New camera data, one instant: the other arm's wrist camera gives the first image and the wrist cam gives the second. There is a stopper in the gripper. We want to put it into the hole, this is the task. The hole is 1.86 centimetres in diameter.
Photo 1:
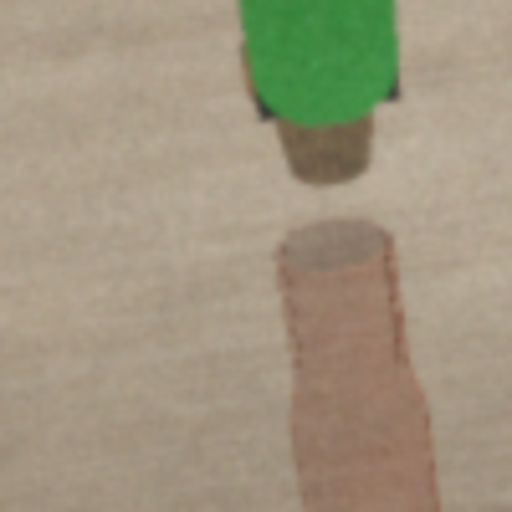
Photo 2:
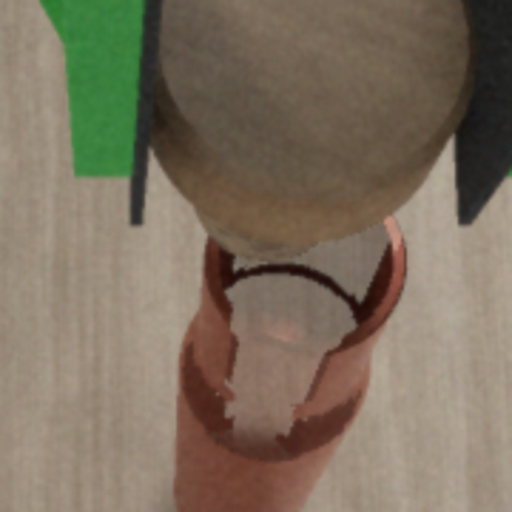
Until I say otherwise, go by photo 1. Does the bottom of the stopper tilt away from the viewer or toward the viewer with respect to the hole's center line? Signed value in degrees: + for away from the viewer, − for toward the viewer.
+3
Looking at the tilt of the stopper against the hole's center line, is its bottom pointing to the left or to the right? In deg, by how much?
0°
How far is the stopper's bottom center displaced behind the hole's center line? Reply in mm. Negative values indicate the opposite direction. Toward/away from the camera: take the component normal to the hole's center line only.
+5
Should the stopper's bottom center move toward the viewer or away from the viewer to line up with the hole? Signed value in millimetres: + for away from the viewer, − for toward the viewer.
-5
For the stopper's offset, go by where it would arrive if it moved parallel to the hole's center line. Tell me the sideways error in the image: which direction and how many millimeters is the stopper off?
Right, 1 mm
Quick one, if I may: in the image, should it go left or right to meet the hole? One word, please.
left
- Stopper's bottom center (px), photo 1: (330, 165)
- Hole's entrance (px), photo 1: (333, 244)
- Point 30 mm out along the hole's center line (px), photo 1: (311, 89)
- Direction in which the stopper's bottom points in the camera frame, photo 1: [0.09, 0.84, 0.53]
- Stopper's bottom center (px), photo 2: (266, 190)
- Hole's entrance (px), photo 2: (305, 259)
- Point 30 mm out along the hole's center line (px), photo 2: (347, 114)
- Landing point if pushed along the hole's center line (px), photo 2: (256, 245)
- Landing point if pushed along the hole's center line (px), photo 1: (339, 230)
